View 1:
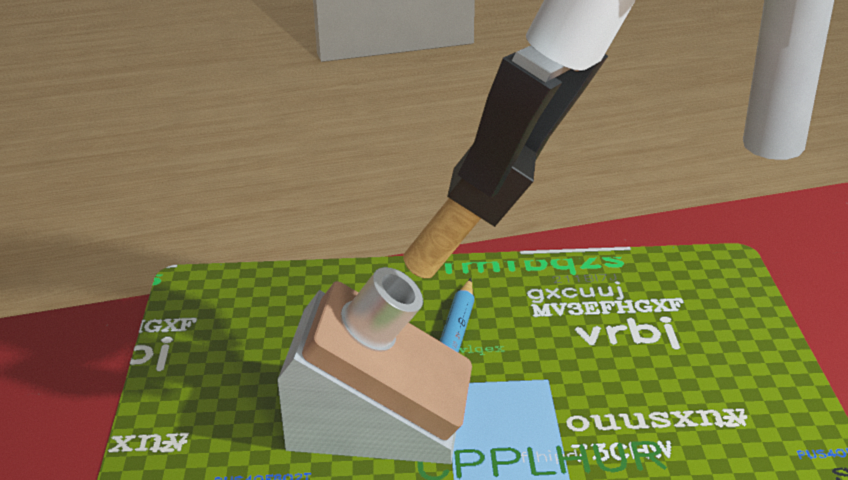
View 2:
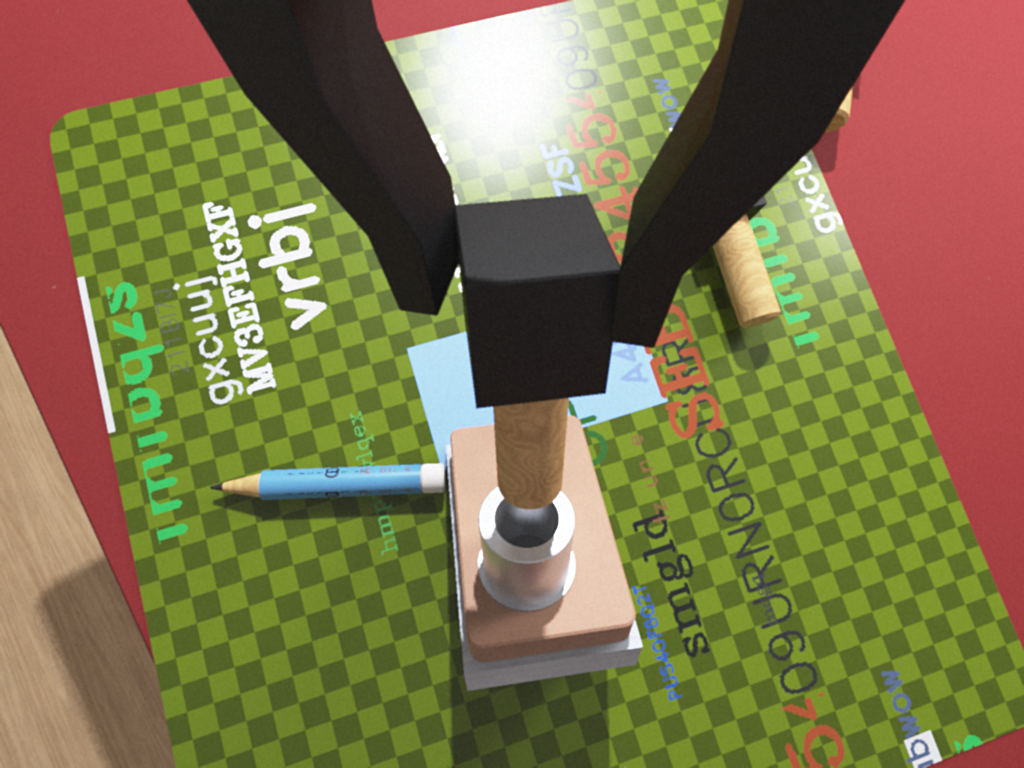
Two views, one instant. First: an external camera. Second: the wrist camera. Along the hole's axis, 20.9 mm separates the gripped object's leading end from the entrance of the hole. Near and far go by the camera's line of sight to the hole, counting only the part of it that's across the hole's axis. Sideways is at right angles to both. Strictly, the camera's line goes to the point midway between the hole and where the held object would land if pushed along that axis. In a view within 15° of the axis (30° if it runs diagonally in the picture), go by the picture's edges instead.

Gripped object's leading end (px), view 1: (417, 266)
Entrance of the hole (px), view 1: (398, 289)
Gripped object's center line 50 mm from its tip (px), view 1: (465, 207)
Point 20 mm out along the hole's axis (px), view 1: (416, 266)
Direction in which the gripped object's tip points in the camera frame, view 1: [-0.55, 0.66, 0.51]
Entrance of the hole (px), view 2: (526, 517)
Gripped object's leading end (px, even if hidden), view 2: (529, 484)
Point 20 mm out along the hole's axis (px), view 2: (526, 485)
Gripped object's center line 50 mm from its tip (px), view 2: (530, 378)
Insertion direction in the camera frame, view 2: [0.02, 0.69, 0.72]
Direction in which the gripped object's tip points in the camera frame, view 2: [0.02, 0.69, 0.72]
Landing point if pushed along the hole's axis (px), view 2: (529, 518)
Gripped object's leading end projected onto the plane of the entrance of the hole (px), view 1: (397, 289)
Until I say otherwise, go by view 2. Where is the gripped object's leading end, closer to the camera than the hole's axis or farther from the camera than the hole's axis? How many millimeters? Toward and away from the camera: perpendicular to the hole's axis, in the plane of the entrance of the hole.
Closer, 0.2 mm
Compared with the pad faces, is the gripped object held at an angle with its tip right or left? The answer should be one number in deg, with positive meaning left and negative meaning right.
0
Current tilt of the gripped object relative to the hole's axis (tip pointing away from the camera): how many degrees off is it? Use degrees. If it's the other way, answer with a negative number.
0
